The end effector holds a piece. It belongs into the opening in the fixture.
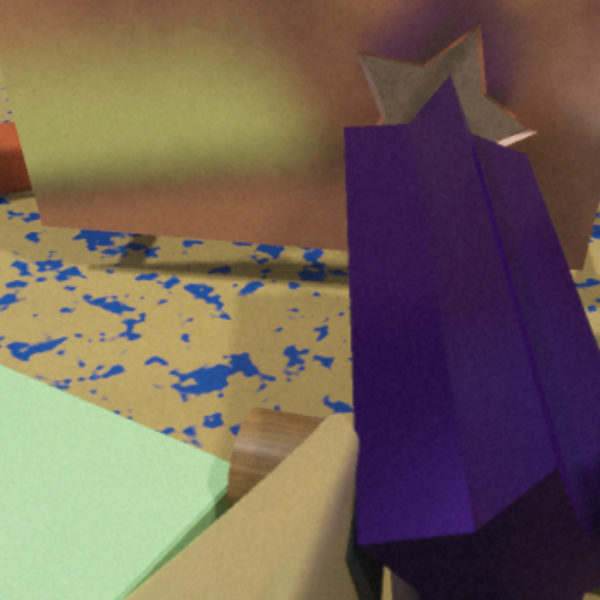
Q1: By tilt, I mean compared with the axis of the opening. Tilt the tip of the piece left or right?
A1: Right
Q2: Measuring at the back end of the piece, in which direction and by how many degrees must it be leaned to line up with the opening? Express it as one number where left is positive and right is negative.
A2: +5°
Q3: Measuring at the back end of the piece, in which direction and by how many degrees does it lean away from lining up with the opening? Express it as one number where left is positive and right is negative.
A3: -5°
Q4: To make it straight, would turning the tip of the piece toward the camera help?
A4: No
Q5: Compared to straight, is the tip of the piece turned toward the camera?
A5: Yes
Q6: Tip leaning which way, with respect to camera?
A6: Toward the camera.
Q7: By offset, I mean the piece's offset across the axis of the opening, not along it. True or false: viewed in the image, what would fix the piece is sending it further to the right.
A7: True
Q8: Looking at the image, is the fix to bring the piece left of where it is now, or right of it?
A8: The fix is to bring it right.
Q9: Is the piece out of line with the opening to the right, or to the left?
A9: left
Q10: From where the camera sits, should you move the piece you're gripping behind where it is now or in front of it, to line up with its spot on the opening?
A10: In front
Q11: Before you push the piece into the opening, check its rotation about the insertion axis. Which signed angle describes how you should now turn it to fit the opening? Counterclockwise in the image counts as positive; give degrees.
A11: -13°
